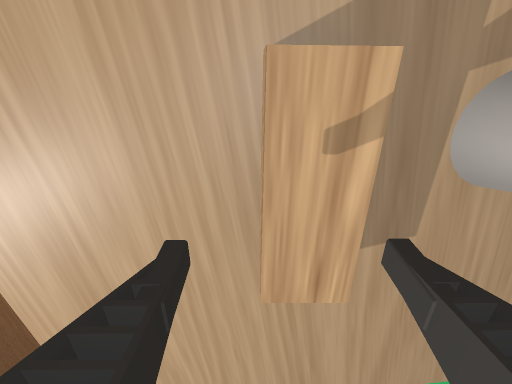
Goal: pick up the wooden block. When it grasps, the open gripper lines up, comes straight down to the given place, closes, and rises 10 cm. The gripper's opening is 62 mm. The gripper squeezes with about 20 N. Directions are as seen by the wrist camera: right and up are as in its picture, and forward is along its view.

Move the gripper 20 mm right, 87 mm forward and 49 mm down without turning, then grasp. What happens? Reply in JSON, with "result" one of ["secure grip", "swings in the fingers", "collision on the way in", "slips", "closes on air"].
{"result": "closes on air"}
